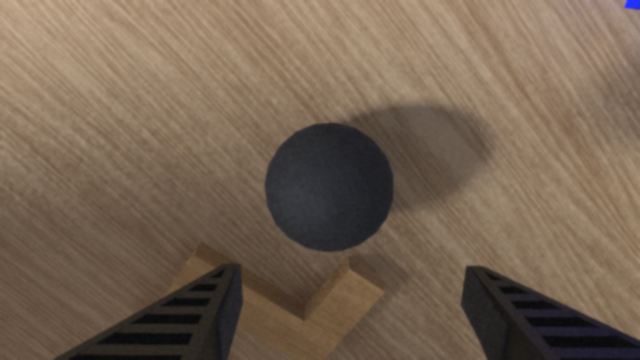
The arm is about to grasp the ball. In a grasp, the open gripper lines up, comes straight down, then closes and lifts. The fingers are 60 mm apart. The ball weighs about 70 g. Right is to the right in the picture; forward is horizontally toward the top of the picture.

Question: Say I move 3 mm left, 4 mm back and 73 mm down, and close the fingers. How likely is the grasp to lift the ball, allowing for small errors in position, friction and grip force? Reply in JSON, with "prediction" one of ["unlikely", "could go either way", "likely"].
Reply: {"prediction": "could go either way"}

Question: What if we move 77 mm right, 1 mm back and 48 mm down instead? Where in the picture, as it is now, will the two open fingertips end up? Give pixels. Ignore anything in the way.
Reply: (466, 214) and (623, 215)

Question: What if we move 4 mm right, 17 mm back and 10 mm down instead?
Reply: (264, 311) and (458, 313)
